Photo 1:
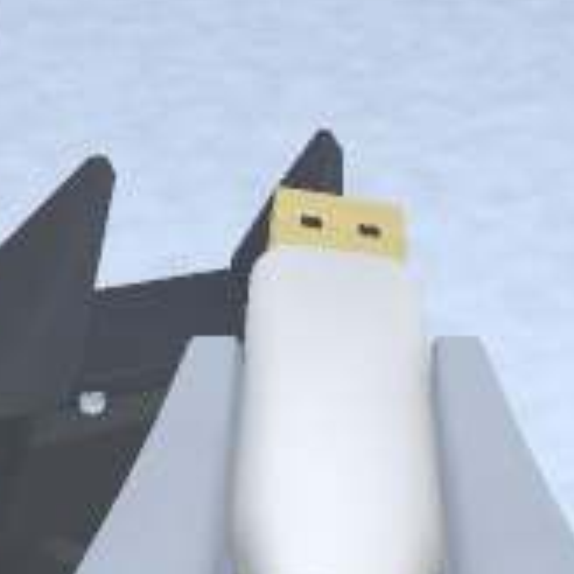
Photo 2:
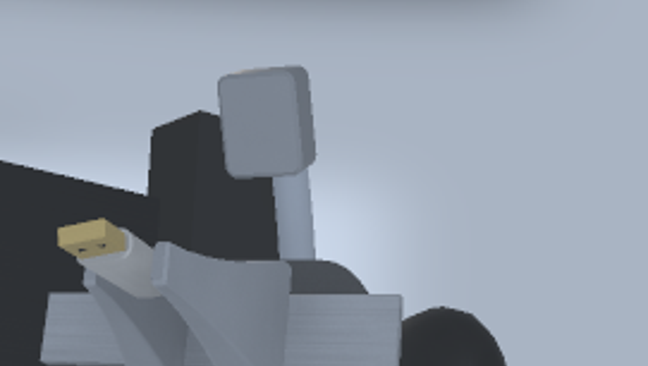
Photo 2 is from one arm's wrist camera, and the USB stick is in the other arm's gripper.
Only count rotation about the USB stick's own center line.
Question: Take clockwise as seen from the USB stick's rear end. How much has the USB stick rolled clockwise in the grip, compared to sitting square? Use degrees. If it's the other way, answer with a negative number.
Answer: 10

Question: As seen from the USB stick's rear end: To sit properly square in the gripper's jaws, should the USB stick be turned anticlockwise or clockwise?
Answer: anticlockwise

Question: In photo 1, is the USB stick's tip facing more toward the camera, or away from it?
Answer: away
